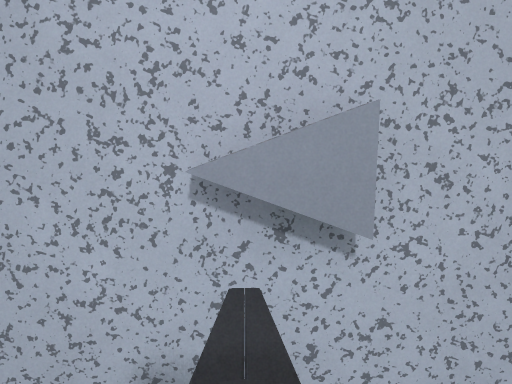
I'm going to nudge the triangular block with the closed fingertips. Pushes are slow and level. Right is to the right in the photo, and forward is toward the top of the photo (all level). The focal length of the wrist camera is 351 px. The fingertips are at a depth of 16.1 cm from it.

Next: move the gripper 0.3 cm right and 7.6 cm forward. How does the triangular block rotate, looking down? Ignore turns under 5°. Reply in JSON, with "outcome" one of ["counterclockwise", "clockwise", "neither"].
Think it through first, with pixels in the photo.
The push goes from (244, 291) to (251, 121).
In the photo, it goes mostly up.
The center of mass is at (308, 169).
The push's line passes left of the center of mass.
Pushing up, left of the center of mass, turns it clockwise.
Answer: {"outcome": "clockwise"}

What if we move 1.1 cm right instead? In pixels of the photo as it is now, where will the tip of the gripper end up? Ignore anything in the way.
(269, 290)

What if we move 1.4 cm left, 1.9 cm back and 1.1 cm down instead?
(216, 318)

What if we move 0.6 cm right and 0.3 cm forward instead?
(256, 283)
